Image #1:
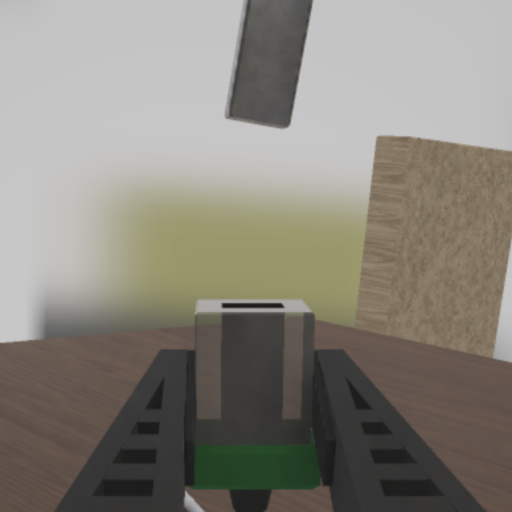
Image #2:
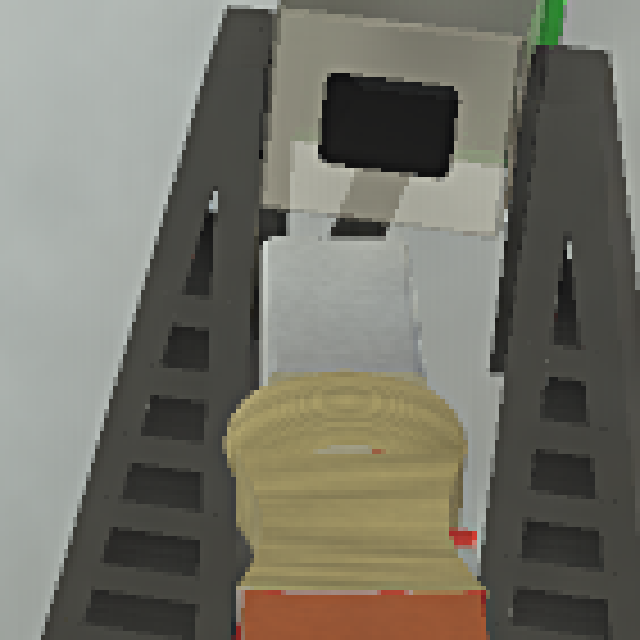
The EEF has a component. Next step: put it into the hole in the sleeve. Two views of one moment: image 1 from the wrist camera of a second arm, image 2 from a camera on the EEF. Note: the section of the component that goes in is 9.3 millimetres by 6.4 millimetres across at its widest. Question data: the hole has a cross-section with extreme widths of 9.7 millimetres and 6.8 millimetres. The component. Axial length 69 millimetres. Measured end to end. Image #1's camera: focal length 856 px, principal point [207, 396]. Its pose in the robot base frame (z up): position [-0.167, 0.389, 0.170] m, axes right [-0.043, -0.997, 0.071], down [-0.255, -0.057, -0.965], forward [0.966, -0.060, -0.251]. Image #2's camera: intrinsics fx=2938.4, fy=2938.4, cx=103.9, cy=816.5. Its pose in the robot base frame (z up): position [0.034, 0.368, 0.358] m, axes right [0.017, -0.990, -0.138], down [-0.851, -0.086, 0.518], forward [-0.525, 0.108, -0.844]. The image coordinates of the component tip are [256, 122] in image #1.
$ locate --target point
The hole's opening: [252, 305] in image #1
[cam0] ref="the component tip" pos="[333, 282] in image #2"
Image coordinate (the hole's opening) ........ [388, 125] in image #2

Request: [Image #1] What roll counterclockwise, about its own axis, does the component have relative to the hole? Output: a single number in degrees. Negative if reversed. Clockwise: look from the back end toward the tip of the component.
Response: 4
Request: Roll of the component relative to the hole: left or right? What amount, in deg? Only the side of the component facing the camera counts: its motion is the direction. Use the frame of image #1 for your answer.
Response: right, 4 deg
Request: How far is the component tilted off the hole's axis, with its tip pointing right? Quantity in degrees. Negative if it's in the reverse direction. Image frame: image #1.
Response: -10
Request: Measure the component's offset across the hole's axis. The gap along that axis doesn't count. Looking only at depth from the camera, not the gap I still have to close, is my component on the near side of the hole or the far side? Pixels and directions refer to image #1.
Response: It's on the near side.
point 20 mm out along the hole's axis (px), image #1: [254, 174]
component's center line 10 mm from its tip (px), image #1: [268, 51]
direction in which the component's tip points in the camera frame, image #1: [-0.17, 0.96, 0.24]
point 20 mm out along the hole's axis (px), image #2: [350, 215]
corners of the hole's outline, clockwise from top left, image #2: [326, 71], [461, 87], [449, 180], [316, 163]
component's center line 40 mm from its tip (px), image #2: [354, 557]
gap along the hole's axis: 27.3 mm
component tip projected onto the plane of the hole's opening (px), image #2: [386, 153]
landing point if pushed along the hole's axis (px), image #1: [253, 307]
